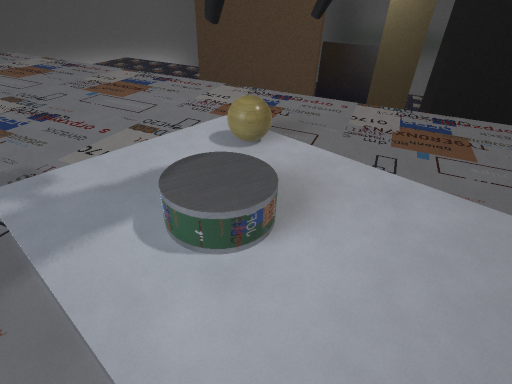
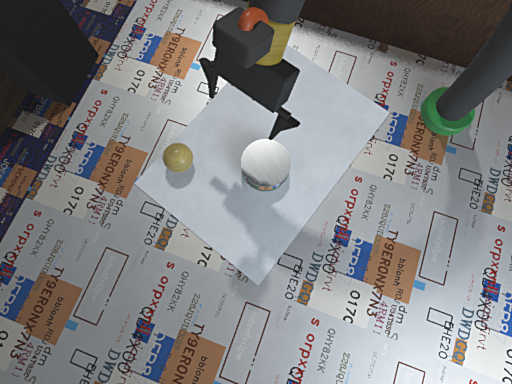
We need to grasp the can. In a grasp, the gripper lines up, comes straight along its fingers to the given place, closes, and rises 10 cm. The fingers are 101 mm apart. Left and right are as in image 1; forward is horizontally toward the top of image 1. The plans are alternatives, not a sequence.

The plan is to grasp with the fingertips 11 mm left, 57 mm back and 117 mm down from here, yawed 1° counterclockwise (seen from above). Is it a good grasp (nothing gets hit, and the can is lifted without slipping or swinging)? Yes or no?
No

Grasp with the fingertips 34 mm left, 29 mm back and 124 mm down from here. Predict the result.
It's held firmly, and lifts cleanly.

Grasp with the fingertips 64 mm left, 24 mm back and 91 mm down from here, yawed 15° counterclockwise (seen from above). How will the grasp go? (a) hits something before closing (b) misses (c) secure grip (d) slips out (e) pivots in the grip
b

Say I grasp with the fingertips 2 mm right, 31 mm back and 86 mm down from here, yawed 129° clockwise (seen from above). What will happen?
The fingers miss it, and close on air.

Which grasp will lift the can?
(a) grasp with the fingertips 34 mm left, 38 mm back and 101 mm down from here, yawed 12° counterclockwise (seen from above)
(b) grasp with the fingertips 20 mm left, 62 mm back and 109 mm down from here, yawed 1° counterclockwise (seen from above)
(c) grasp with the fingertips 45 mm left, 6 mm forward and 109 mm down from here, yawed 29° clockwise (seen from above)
(a)

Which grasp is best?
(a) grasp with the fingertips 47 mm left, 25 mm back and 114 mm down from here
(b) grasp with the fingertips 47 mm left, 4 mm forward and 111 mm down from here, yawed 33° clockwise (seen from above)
(a)
